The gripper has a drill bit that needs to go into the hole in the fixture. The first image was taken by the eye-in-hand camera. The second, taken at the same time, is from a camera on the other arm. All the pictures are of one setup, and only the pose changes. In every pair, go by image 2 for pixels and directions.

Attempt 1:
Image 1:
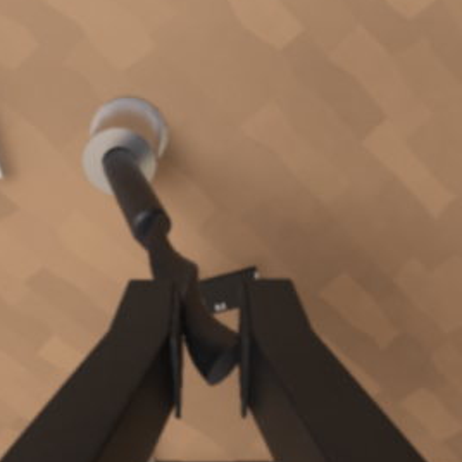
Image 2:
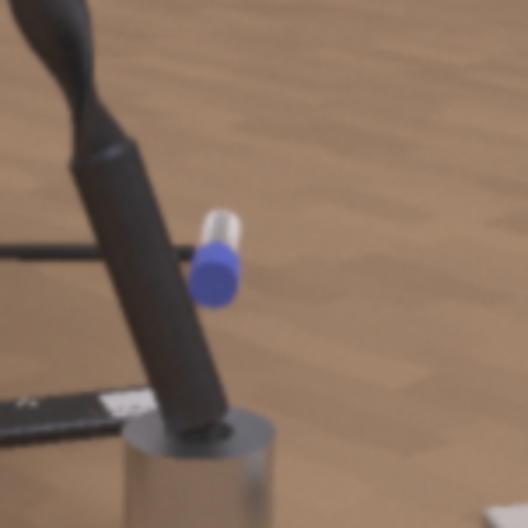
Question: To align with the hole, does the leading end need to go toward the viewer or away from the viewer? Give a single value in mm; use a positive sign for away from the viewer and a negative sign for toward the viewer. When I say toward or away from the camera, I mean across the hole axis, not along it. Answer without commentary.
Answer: +0.2
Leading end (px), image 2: (199, 422)
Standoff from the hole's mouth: 1.5 mm

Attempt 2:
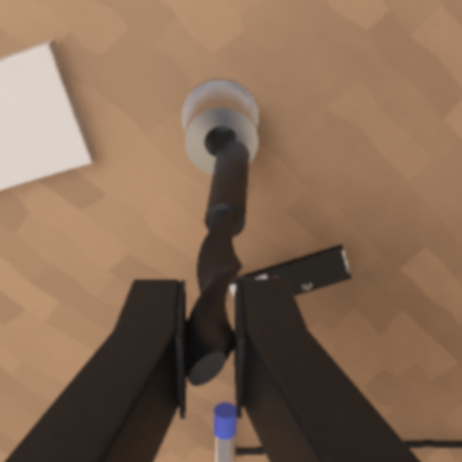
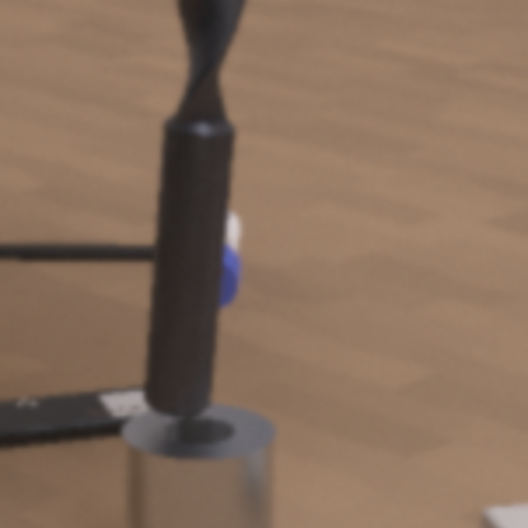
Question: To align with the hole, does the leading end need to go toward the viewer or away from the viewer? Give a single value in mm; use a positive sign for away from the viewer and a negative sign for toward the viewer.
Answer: -3.2
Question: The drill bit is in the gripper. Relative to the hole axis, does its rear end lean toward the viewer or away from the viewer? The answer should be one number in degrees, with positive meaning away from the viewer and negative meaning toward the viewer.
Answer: +1
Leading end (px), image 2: (176, 408)
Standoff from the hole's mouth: 2.3 mm

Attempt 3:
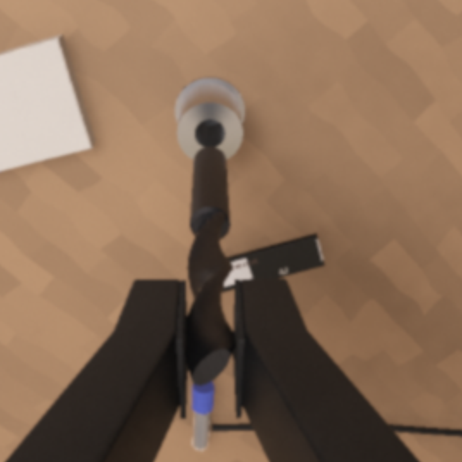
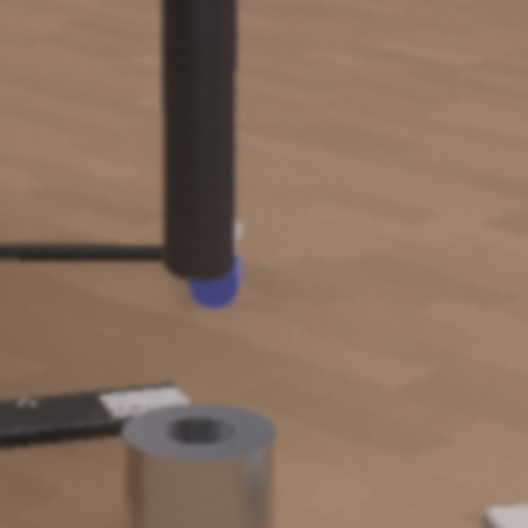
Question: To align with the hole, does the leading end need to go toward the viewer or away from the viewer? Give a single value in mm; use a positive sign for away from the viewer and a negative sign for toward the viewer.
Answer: 0.0
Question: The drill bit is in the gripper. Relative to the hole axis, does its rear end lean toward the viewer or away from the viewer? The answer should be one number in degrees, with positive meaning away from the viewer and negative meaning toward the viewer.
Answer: 0
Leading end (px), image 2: (199, 273)
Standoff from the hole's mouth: 24.0 mm

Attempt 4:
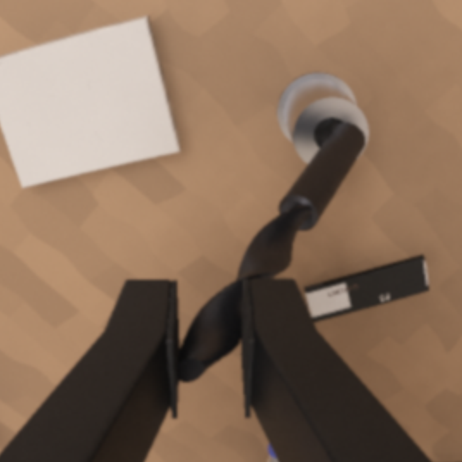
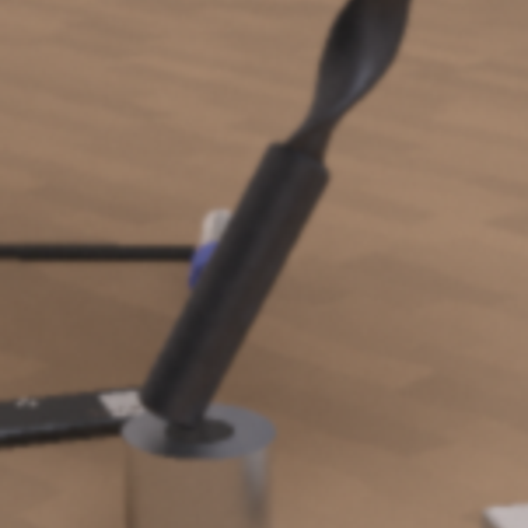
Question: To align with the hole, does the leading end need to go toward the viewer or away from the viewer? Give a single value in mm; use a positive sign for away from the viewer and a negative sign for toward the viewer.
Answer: +0.2
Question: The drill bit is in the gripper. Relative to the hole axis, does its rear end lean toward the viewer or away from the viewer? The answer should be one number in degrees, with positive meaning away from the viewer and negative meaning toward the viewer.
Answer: +13
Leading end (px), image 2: (164, 417)
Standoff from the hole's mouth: 2.2 mm

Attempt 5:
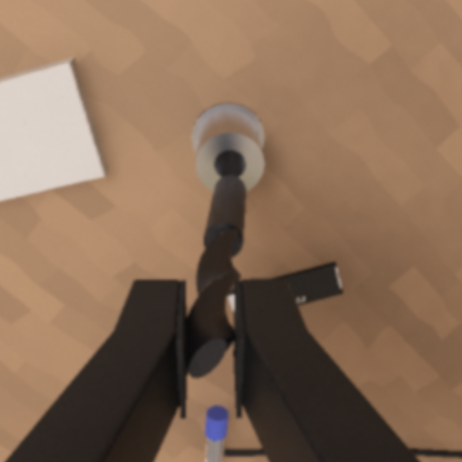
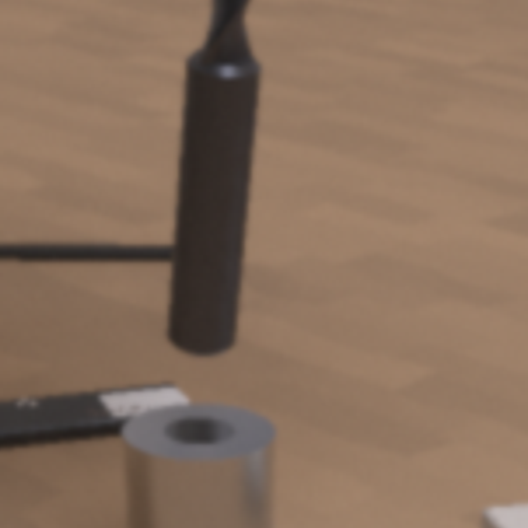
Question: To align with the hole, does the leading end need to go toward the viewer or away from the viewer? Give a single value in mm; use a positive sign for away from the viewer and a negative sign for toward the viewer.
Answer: -3.4
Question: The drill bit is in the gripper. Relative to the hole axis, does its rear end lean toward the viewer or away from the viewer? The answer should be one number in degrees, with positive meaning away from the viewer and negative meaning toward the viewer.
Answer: -7
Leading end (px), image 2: (200, 343)
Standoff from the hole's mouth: 12.3 mm

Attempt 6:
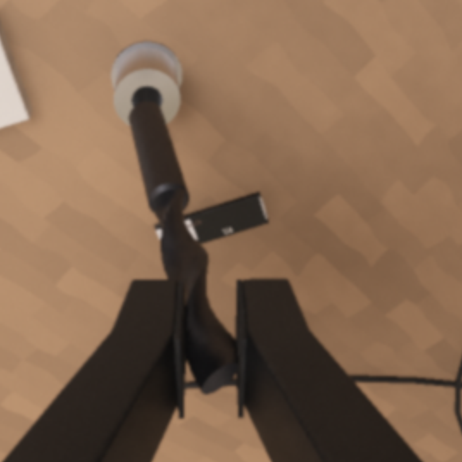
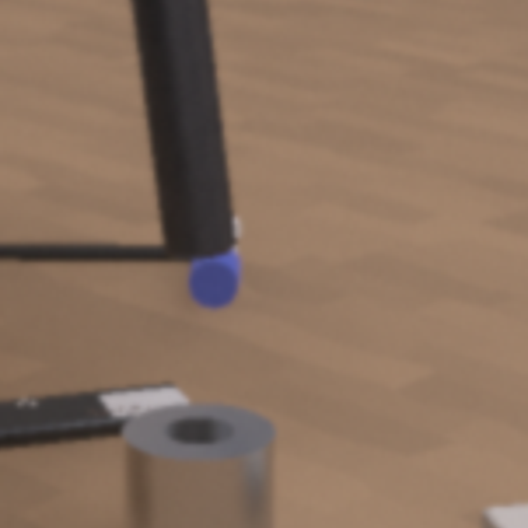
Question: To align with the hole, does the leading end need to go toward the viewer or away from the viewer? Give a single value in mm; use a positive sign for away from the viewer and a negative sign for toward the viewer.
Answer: +6.9
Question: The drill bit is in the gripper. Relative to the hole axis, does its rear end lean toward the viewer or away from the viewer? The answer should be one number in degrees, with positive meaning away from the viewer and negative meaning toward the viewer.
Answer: +7
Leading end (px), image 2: (201, 254)
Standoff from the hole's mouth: 28.8 mm
